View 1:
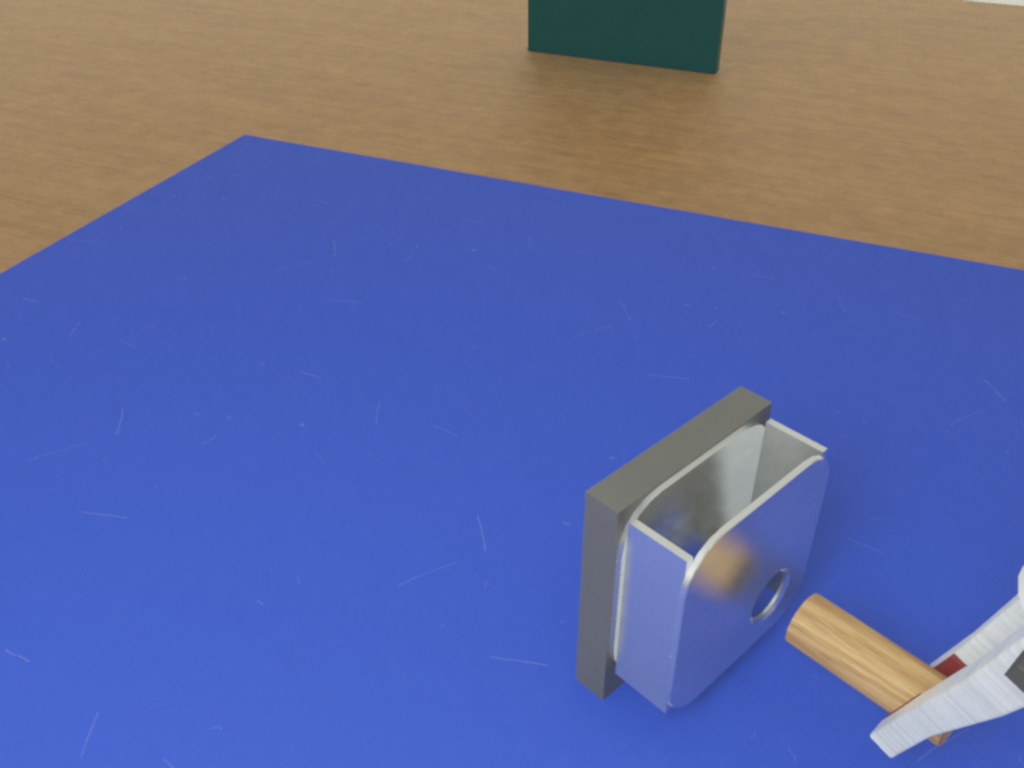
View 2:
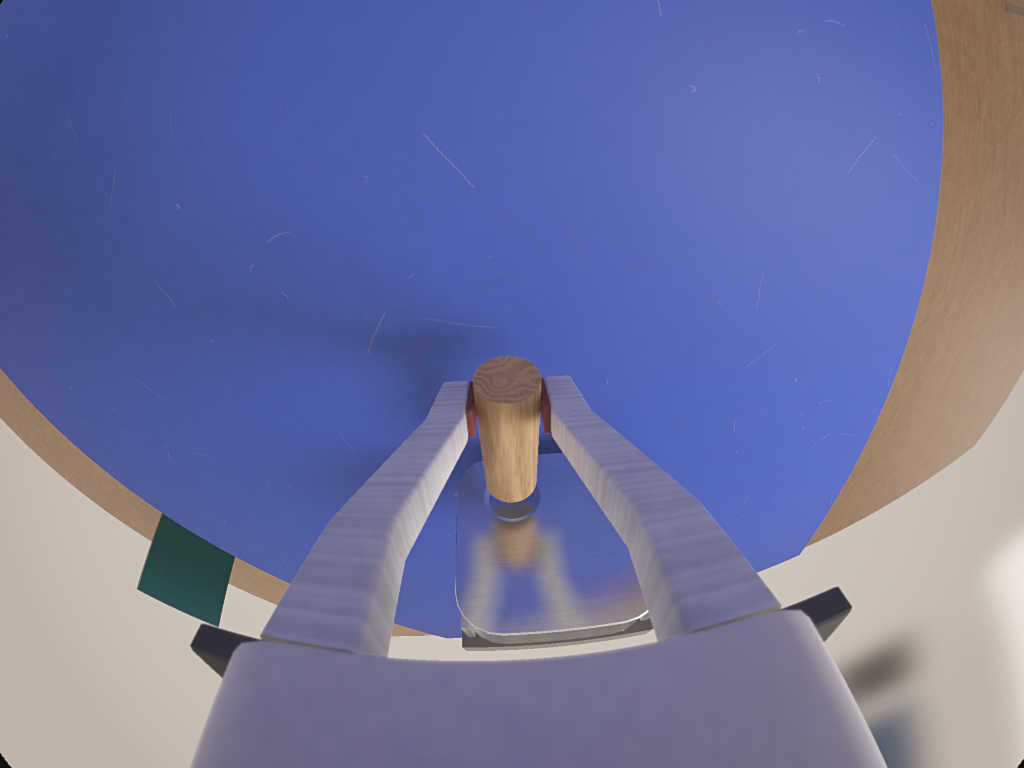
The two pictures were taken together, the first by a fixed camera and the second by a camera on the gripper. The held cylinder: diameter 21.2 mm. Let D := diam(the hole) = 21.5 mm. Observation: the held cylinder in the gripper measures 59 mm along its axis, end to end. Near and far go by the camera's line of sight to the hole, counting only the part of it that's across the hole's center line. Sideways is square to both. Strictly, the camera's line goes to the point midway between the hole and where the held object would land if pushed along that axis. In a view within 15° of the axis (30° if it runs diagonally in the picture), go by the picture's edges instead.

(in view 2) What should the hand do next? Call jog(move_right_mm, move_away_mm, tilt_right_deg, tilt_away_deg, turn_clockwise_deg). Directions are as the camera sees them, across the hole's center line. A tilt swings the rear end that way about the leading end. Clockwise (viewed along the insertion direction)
jog(0.1, 0.0, -1, 0, 0)
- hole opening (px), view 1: (770, 596)
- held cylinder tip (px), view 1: (802, 617)
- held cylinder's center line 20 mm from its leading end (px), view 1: (850, 649)
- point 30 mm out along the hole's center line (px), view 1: (841, 643)
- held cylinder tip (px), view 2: (511, 480)
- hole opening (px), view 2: (512, 496)
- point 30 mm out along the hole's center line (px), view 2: (509, 459)
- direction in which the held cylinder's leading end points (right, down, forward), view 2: [0.02, 0.72, 0.69]
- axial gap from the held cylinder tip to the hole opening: 14.0 mm
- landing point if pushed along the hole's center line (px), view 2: (512, 496)
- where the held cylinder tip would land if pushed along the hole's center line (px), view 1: (770, 596)

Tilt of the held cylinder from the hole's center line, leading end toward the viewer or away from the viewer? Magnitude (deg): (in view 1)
0°
